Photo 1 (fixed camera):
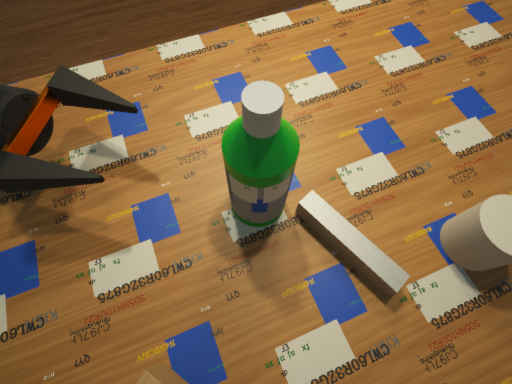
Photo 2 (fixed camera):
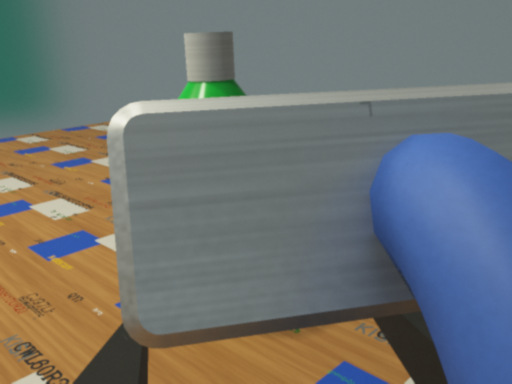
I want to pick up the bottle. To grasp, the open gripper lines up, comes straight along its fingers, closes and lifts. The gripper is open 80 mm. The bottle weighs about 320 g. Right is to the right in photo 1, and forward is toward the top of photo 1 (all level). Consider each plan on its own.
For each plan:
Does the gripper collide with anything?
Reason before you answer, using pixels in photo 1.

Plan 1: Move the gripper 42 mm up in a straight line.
Path of the gripper's tip: (120, 141) to (100, 113)
Height above the table: 79 mm to 121 mm
Nothing is in the way.
Answer: No

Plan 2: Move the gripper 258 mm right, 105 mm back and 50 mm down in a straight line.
Path of the gripper's tip: (120, 141) to (378, 259)
Height above the table: 79 mm to 29 mm
After 120 mm, a finger hits the bottle at (239, 156).
Answer: Yes

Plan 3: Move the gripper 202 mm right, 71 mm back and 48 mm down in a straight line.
Path of the gripper's tip: (120, 141) to (320, 226)
Height above the table: 79 mm to 31 mm
After 125 mm, a finger hits the bottle at (246, 160).
Answer: Yes

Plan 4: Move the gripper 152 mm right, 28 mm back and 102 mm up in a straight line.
Path of the gripper's tip: (120, 141) to (286, 88)
Height above the table: 79 mm to 181 mm
Nothing is in the way.
Answer: No

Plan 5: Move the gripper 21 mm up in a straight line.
Path of the gripper's tip: (120, 141) to (110, 128)
Height above the table: 79 mm to 100 mm
Nothing is in the way.
Answer: No
